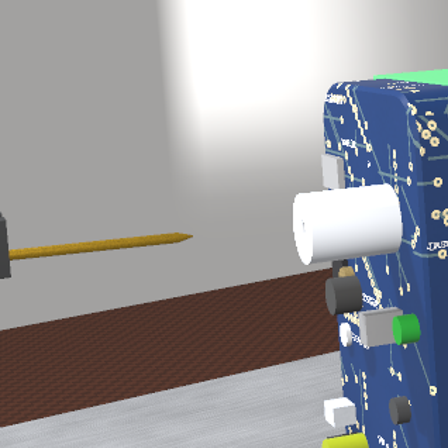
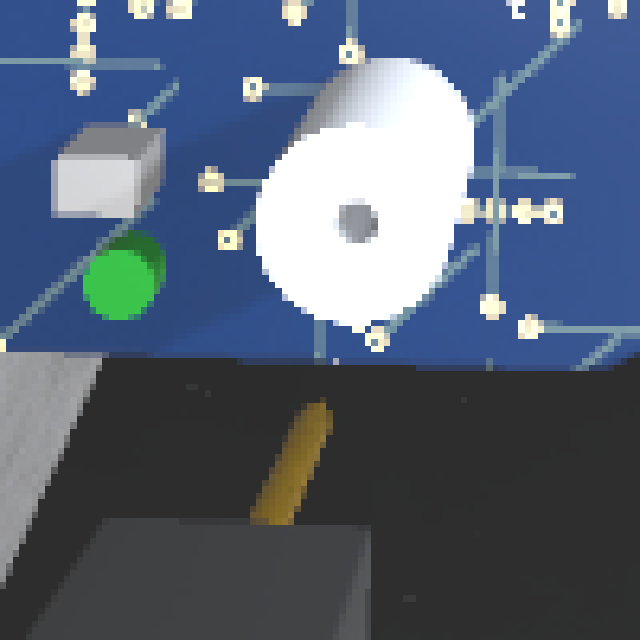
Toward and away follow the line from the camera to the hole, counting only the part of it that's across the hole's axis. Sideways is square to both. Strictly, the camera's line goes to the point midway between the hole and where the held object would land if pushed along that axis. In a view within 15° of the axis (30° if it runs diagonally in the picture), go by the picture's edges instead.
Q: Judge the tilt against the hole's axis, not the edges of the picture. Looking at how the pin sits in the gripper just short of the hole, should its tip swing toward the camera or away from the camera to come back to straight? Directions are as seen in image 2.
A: Its tip should swing 5° toward the camera.
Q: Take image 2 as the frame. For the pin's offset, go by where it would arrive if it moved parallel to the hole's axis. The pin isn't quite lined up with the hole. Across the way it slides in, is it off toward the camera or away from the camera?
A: away
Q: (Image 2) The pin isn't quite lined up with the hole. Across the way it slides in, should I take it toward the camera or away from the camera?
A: toward
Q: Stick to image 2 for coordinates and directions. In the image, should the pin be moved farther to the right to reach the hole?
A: No
